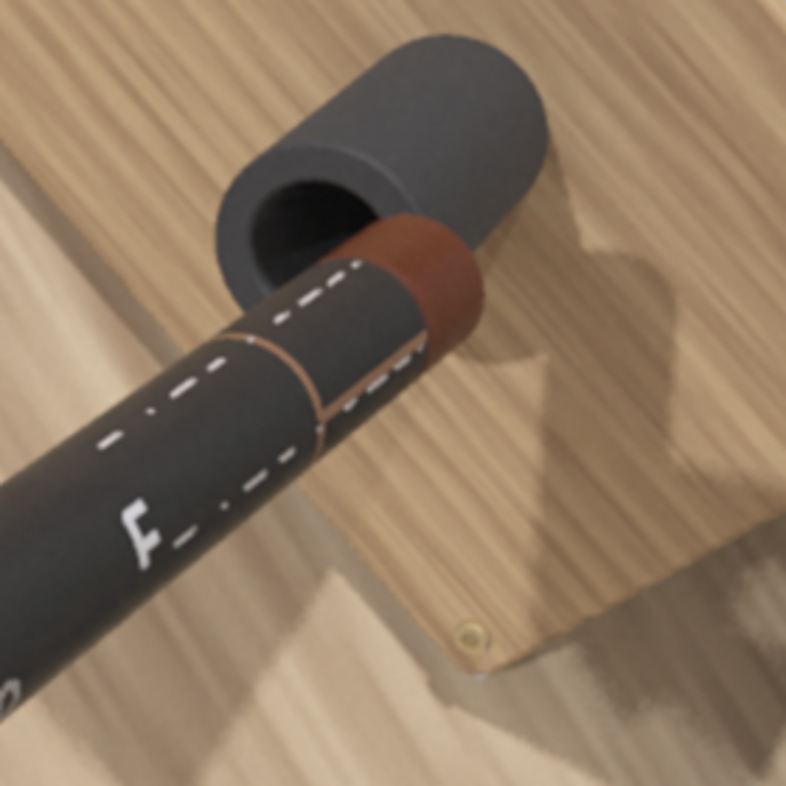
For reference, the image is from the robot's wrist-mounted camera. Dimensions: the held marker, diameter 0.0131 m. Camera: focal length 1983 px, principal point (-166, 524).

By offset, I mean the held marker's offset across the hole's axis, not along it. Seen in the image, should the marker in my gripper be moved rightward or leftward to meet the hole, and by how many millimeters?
Leftward, 12 mm
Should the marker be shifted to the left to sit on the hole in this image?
Yes
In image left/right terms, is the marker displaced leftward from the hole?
No
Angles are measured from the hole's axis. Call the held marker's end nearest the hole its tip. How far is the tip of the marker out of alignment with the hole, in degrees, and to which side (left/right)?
7 degrees, right
